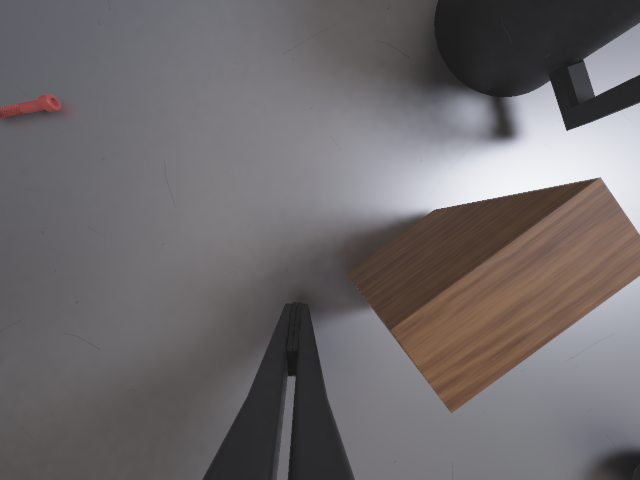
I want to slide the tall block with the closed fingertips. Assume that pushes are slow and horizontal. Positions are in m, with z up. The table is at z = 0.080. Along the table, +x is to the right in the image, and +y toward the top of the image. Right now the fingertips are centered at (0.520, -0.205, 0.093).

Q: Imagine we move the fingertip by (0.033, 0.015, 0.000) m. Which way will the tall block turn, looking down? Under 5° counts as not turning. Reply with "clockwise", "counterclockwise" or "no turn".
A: no turn
